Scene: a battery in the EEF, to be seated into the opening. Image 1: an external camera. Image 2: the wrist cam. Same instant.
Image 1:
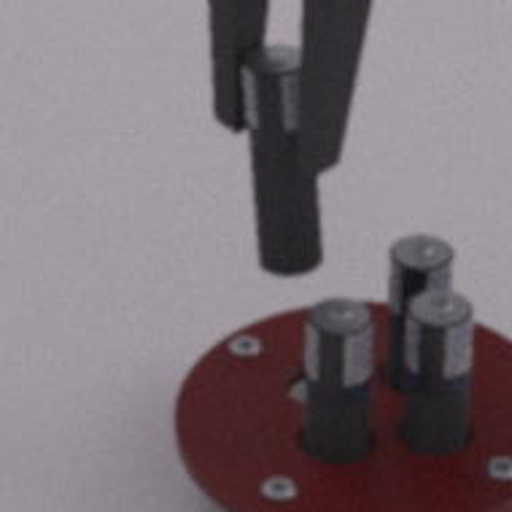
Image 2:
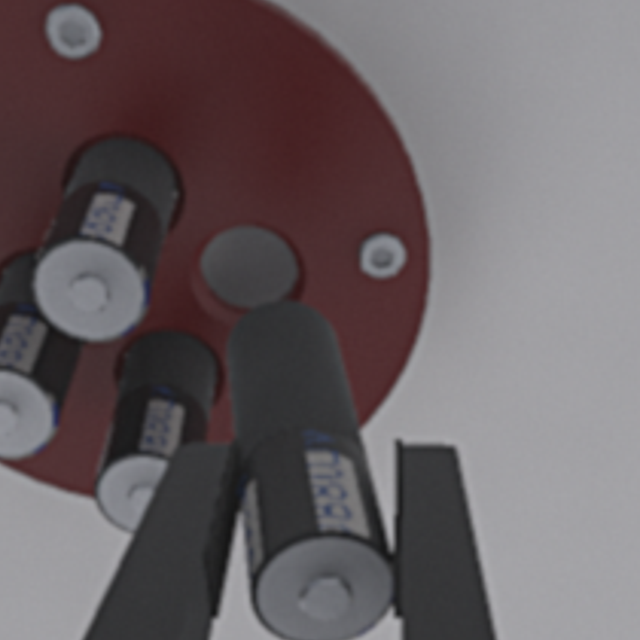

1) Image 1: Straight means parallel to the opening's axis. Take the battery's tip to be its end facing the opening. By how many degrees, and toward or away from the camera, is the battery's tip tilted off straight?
3.5 degrees, toward the camera.
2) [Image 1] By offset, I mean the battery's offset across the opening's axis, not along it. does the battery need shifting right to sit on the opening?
yes
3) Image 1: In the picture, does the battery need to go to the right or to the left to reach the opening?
It needs to go to the right.
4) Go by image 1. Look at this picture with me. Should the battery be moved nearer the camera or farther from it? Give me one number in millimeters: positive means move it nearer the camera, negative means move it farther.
+1 mm
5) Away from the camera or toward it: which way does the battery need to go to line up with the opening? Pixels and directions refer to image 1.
toward
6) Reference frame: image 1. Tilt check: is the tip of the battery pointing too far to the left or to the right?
right
